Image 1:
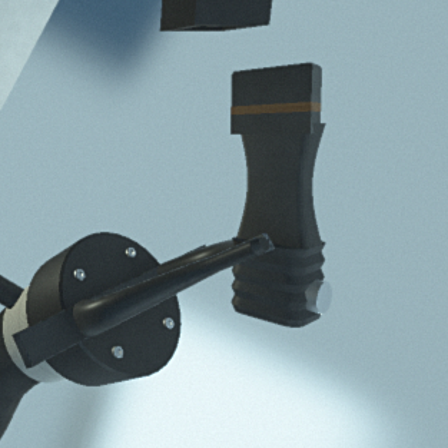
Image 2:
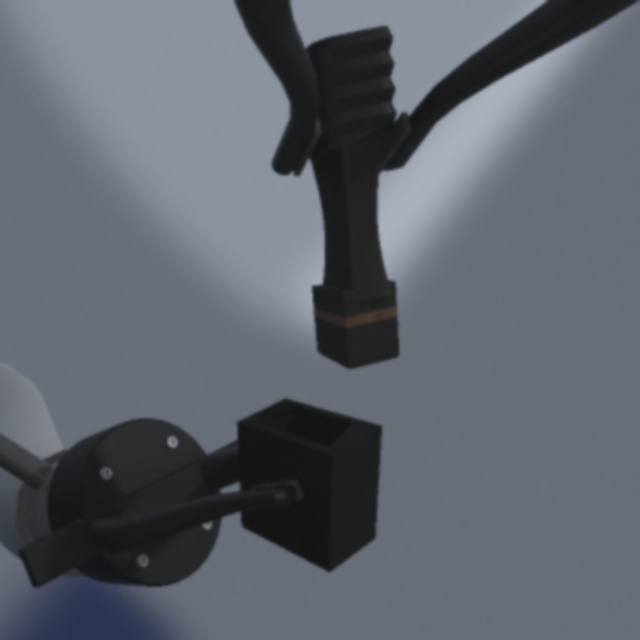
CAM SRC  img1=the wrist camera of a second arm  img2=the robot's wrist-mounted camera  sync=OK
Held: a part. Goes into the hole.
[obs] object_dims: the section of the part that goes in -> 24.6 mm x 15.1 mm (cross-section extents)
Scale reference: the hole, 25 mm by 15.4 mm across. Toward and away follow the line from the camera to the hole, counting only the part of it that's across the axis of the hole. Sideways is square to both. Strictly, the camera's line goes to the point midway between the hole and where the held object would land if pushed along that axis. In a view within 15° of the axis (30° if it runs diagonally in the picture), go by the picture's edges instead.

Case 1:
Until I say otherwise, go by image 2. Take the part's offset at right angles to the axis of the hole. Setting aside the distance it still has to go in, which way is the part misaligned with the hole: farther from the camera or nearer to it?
Farther
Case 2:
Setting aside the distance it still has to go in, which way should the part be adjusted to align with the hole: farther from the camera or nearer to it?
Nearer
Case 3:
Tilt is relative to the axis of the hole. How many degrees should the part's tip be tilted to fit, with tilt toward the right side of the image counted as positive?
-5°
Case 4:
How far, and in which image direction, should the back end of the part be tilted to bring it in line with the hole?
5° to the right
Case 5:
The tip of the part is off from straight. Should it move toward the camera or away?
away
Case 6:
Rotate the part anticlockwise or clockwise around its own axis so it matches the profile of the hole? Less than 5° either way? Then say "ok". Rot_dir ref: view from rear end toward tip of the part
Anticlockwise
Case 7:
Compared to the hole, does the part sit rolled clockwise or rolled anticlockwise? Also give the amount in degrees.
Clockwise, 35°
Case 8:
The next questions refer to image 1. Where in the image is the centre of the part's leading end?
(281, 67)
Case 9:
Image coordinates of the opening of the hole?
(209, 28)
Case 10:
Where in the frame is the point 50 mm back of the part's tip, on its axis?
(277, 223)
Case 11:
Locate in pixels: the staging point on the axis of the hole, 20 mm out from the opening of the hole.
(203, 93)
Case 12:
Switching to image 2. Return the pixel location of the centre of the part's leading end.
(358, 356)
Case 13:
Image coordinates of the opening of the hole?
(306, 423)
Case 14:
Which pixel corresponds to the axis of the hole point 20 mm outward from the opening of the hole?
(306, 354)
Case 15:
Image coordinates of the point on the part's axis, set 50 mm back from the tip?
(346, 172)
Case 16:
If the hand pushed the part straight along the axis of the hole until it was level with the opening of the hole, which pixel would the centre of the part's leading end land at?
(357, 395)
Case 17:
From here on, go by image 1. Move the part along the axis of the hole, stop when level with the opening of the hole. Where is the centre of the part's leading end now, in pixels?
(286, 28)
